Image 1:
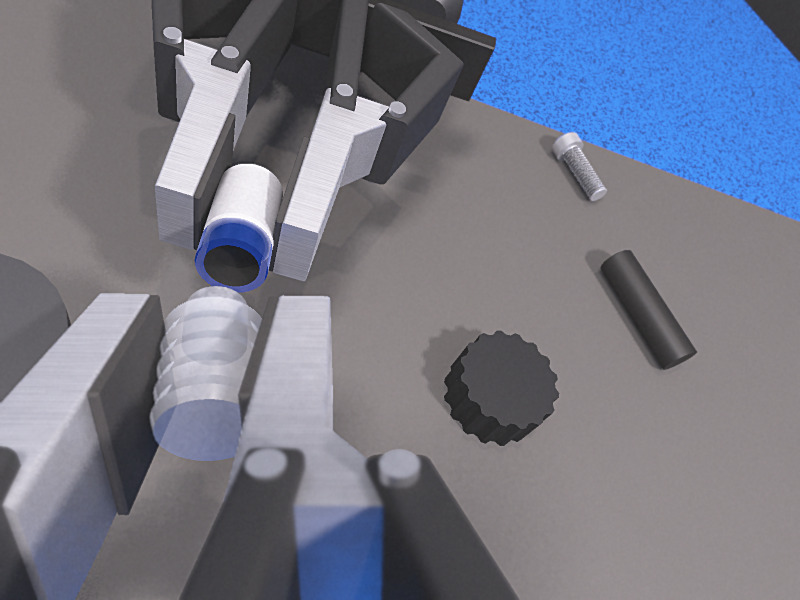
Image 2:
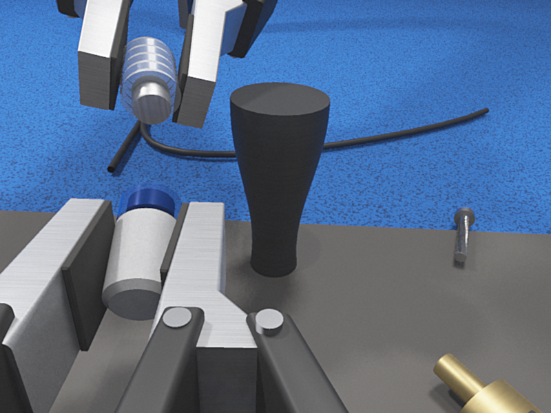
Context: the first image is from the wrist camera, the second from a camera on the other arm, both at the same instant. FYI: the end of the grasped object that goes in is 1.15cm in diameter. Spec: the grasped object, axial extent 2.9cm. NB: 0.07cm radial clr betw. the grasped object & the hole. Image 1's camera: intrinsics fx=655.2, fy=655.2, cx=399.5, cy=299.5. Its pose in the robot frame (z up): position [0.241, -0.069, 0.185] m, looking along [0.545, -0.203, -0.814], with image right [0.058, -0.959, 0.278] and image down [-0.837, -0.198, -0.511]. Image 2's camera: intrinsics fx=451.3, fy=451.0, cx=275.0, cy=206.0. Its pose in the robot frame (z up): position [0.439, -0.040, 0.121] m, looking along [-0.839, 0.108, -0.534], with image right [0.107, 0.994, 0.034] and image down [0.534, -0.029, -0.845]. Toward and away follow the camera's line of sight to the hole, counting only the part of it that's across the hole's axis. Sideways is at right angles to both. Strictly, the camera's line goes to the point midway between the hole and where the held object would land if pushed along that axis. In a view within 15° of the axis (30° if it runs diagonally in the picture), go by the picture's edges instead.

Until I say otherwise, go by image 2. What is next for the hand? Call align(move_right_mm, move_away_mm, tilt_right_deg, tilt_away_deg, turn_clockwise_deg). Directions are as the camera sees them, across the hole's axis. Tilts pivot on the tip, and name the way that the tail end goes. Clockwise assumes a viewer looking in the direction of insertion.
align(3.4, 13.1, 8, 0, 0)
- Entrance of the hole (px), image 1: (231, 266)
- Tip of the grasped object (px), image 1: (217, 307)
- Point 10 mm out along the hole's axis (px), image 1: (224, 295)
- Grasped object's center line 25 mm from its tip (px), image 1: (210, 413)
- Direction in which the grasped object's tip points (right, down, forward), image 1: [-0.15, -0.69, 0.71]
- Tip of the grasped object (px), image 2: (152, 109)
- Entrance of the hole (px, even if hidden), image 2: (151, 204)
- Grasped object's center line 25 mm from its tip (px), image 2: (148, 65)
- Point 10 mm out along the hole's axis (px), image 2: (154, 180)
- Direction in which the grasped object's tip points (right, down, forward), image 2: [0.23, 0.73, -0.65]
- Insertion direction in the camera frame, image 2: [0.10, 0.72, -0.69]
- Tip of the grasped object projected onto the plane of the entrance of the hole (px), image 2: (143, 168)
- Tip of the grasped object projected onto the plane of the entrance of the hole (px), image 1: (239, 222)
